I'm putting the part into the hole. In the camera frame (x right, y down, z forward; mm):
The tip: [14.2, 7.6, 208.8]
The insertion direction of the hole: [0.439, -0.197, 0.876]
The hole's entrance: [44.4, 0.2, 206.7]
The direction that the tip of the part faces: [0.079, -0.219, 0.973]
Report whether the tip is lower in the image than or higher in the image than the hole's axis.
Lower

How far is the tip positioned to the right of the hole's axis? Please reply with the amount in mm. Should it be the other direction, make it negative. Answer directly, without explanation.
-27.3

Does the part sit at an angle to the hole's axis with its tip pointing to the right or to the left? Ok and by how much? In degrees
22° left

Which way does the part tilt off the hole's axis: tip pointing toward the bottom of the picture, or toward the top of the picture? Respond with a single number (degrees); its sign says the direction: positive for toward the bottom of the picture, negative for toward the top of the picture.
0
